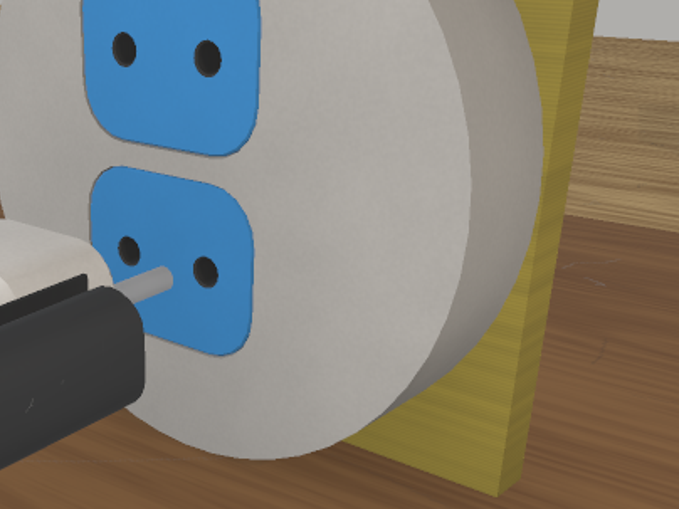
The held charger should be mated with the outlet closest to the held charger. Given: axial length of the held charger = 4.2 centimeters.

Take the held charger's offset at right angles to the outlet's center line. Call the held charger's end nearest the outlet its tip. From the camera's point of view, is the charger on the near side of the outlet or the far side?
The far side.

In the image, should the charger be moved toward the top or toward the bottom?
Bottom

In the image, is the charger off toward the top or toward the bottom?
Top

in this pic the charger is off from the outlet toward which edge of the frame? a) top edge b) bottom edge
a
